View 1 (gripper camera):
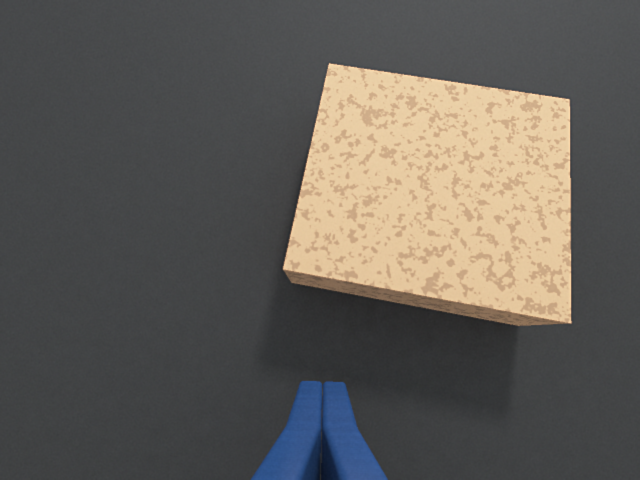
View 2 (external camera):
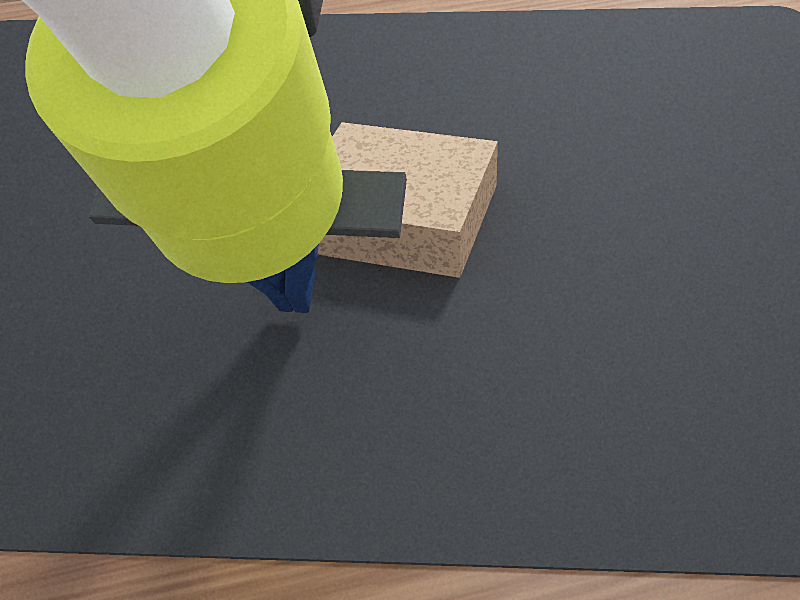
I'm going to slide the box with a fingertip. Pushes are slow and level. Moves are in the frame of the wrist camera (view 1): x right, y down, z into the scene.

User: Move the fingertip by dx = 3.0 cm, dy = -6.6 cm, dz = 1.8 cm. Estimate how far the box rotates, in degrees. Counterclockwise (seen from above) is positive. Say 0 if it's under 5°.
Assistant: -6
